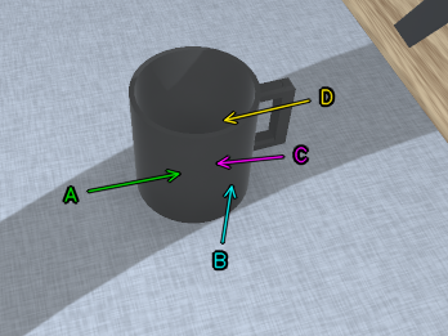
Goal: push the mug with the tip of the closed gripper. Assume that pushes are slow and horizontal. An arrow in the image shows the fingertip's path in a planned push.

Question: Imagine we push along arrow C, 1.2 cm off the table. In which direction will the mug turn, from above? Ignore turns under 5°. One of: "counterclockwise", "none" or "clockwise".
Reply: none
